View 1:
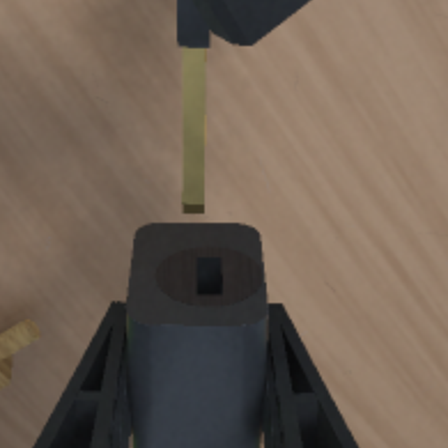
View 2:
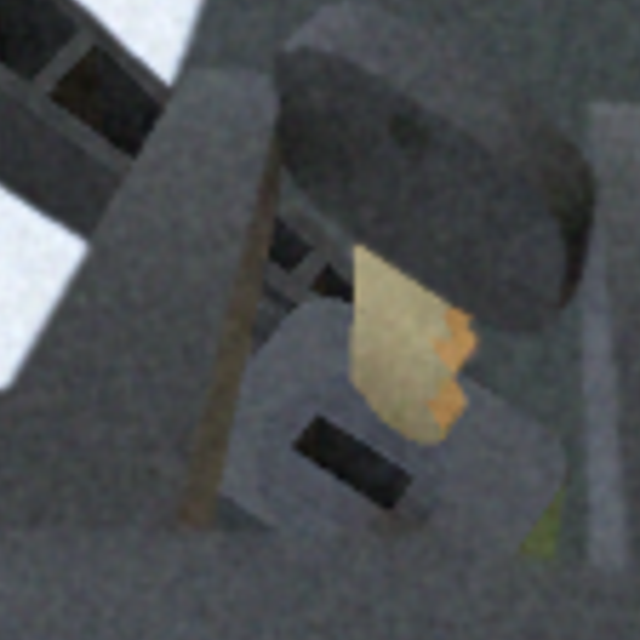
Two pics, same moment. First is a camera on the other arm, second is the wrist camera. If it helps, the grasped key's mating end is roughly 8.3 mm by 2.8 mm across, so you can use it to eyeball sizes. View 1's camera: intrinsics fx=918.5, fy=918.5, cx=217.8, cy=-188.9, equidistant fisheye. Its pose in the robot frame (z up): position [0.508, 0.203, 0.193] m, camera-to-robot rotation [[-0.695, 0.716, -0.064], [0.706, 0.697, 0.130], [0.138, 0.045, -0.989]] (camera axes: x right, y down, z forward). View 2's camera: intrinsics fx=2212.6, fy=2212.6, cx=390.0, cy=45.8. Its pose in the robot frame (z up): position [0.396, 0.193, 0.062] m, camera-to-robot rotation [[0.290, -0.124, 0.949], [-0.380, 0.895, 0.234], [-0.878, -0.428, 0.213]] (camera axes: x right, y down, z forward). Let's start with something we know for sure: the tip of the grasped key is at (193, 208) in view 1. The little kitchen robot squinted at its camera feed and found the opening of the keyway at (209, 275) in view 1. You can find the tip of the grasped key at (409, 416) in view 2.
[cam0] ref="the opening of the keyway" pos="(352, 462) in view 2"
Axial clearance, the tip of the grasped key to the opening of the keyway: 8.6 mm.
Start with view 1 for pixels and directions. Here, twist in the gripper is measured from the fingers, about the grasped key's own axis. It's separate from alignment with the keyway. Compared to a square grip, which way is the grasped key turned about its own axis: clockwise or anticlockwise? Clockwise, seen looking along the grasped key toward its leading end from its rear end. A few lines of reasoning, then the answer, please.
Across its leading end, its midline runs from (183, 208) to (204, 209)
Square in the fingers, that would run from (184, 211) to (202, 206)
So it's rolled about 31° clockwise
=> clockwise
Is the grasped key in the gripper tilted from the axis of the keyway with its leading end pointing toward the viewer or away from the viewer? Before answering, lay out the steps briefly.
If it were straight, the grasped key would be seen about 58° from end-on
It's seen about 61° from end-on
Its rear end leans 61 - 58 = 3° away from the viewer, so its leading end points toward the viewer
=> toward
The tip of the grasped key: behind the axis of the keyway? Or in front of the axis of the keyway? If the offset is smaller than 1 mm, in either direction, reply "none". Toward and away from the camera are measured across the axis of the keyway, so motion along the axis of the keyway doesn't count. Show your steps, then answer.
View 1: leading end at (193, 208), keyway at (209, 275)
View 2: leading end at (409, 416), keyway at (352, 462)
Let g be the gap along the axis, d the offset away from view 1's camera, and s the offset to the right in view 1
s ≈ -2.1 mm
In view 1 it looks 9.0 mm out along the axis: 0.81 g + 0.58 d + 0.01 s = 9.0
In view 2 it looks 3.0 mm out along the axis: 0.41 g - 0.57 d - 0.71 s = 3.0
Solving: g = 8.6 mm, d = 3.5 mm
=> behind
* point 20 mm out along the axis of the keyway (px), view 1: (210, 146)
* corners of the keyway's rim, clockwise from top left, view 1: (196, 257), (221, 257), (223, 295), (195, 295)
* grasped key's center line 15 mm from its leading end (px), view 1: (194, 106)
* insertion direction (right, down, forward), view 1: [-0.01, 0.99, 0.12]
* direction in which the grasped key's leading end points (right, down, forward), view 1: [-0.02, 1.00, 0.07]
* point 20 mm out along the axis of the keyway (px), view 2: (346, 337)
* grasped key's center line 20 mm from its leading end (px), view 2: (421, 287)
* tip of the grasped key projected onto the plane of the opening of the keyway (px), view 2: (409, 466)
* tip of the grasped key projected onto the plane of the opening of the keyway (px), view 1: (193, 260)
